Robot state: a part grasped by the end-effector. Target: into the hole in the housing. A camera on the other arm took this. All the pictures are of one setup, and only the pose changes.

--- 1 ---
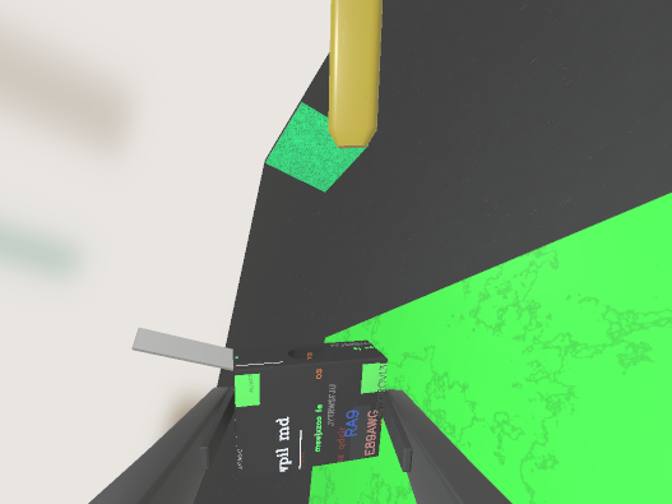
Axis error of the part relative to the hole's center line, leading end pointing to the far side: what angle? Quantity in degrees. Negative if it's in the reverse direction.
-4
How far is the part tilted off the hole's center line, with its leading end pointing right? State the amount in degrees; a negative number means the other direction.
1
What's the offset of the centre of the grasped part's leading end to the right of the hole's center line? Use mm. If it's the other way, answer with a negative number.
9.1
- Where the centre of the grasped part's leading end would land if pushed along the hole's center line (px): [339, 369]

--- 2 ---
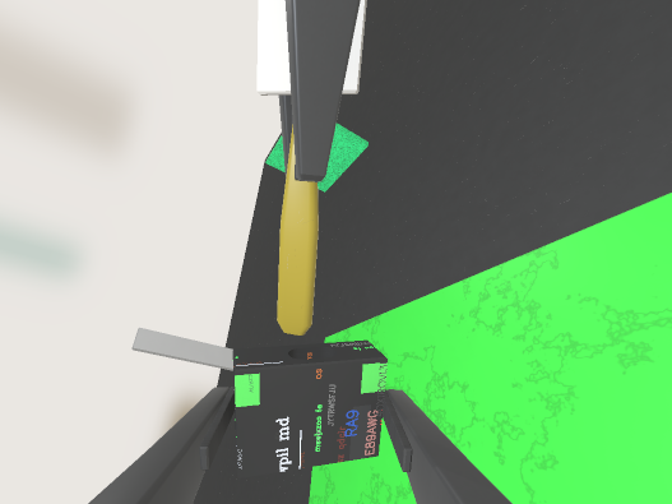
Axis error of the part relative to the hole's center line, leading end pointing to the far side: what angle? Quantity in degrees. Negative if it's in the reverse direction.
1
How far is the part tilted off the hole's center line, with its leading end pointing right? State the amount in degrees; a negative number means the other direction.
-2
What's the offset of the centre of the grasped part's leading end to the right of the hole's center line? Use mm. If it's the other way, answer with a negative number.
-6.7
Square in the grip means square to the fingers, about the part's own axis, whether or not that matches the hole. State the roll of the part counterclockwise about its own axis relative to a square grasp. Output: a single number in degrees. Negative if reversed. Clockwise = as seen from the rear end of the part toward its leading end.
-32
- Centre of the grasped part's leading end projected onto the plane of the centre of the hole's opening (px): [293, 348]

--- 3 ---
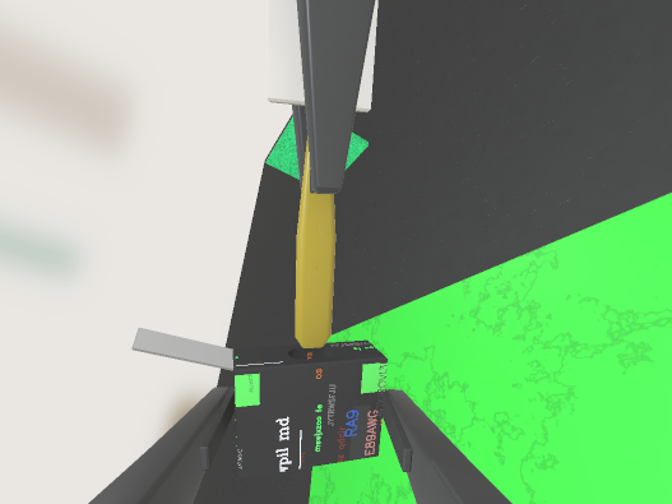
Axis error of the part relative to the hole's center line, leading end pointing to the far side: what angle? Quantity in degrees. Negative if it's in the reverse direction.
0
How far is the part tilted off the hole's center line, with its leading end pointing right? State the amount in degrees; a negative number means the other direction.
0
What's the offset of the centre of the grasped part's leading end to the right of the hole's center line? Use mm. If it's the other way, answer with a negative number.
0.0
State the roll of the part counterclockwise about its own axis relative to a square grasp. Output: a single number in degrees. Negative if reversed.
0
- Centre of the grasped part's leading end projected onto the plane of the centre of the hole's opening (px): [312, 352]

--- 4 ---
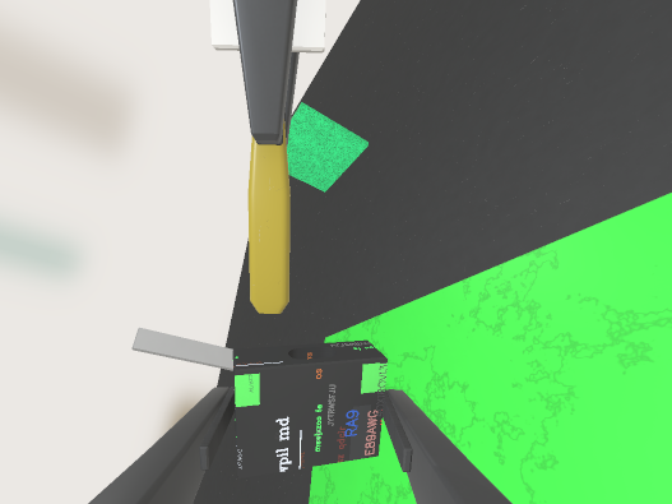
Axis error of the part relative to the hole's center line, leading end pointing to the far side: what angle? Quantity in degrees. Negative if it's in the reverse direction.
0
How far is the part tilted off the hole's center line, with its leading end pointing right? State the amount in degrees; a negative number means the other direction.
0
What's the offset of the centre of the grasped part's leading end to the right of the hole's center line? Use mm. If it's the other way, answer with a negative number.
-14.6
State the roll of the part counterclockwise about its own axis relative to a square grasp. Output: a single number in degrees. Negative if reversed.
0
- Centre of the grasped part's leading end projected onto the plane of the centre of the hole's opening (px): [269, 354]

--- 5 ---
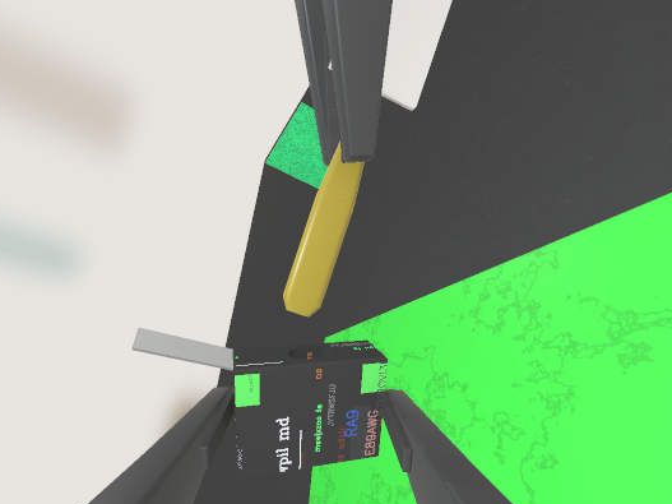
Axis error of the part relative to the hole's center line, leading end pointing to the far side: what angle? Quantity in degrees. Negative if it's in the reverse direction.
-14
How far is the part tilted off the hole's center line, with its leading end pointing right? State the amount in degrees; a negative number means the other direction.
-17
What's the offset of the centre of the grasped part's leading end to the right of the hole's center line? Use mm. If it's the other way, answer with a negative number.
-5.3
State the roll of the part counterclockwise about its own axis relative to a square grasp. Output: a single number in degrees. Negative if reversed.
-7
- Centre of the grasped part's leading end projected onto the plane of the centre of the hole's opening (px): [296, 360]

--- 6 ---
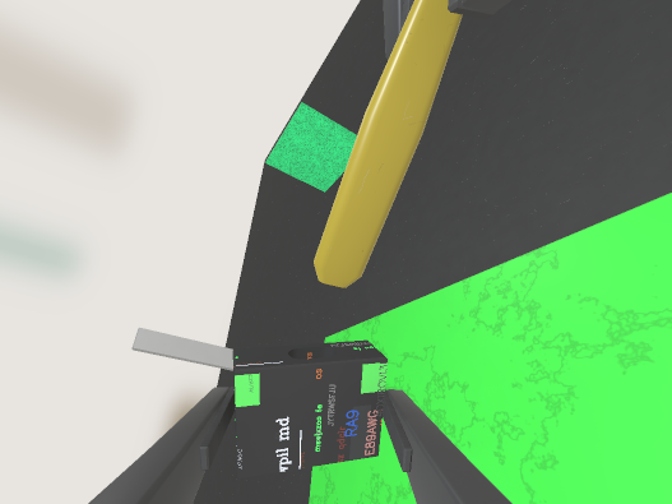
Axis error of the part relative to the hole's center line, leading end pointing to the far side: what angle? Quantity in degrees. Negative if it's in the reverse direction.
12
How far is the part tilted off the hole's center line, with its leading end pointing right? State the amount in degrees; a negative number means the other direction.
-17
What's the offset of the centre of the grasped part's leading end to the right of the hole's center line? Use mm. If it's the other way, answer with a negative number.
5.0
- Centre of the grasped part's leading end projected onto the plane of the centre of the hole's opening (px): [327, 393]

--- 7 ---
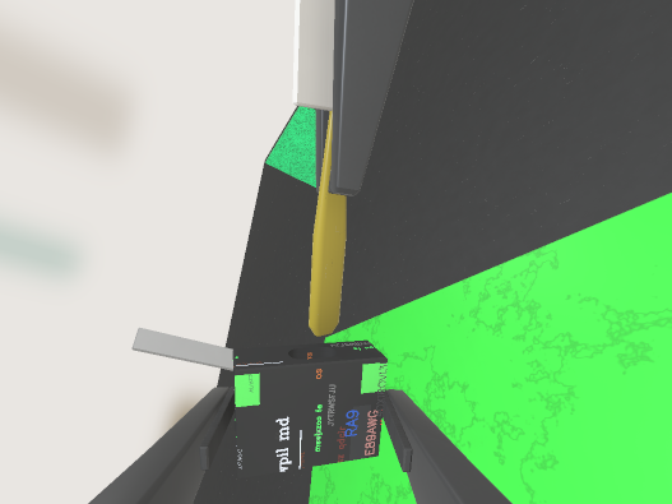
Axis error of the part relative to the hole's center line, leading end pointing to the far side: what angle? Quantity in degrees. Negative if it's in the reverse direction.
6
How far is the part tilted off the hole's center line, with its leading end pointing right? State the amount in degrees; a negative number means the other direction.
-1
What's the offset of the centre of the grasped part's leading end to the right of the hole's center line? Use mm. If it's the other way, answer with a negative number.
3.6
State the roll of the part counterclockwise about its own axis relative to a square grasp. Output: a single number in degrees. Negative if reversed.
19
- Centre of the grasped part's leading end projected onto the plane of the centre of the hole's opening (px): [323, 340]

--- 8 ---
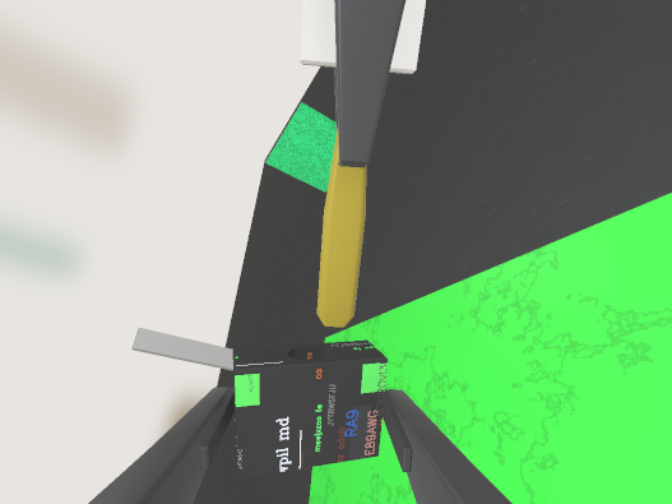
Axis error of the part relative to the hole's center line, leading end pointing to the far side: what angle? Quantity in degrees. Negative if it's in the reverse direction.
6
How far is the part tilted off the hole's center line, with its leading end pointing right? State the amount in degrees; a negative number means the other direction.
-2
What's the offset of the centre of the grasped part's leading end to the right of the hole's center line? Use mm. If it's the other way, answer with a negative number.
7.1
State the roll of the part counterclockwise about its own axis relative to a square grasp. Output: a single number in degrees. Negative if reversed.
4
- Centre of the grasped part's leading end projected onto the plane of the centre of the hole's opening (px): [333, 352]
